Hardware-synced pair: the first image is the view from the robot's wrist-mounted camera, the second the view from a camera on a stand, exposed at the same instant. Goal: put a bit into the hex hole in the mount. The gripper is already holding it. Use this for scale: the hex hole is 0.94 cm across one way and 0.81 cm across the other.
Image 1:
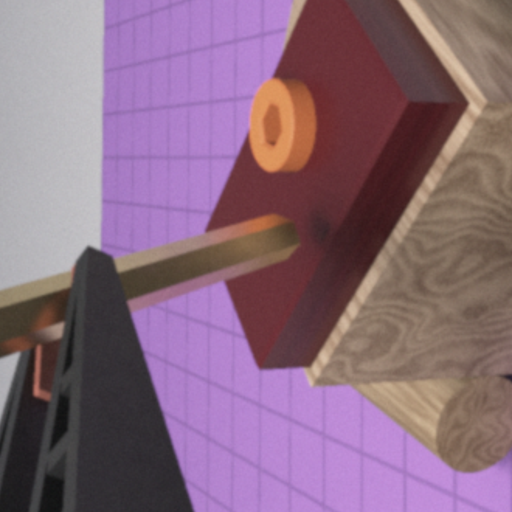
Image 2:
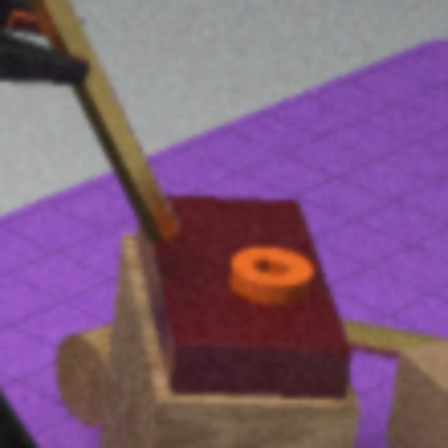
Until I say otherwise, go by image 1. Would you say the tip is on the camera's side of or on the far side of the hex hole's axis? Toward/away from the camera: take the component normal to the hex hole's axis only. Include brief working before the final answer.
Image 1: tip at (281, 235), hex hole at (269, 125)
Image 2: tip at (163, 231), hex hole at (272, 265)
Let g be the gap along the axis, d the offset away from image 1's camera, and s the offset downward in image 1
s ≈ 21.3 mm
In image 1 it looks -2.8 mm out along the axis: 0.89 g + 0.46 d - 0.03 s = -2.8
In image 2 it looks -26.1 mm across the axis (right is positive): 0.54 d - 0.84 s = -26.1
Solving: g = 5.4 mm, d = -15.2 mm
Answer: camera's side
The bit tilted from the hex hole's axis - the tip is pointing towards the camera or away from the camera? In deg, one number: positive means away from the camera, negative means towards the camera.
+31
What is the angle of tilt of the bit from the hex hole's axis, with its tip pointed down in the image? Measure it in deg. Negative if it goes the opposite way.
-7
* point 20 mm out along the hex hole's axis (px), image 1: (177, 122)
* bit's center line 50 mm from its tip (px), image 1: (112, 288)
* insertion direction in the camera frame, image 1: [0.94, 0.02, 0.34]
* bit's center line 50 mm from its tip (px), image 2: (88, 81)
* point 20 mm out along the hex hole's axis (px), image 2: (283, 187)
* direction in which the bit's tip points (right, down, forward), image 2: [0.35, 0.61, 0.71]
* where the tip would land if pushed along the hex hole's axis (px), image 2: (161, 252)
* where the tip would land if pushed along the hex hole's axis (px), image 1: (307, 235)
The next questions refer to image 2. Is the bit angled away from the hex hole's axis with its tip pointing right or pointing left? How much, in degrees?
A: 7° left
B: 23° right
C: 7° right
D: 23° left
B
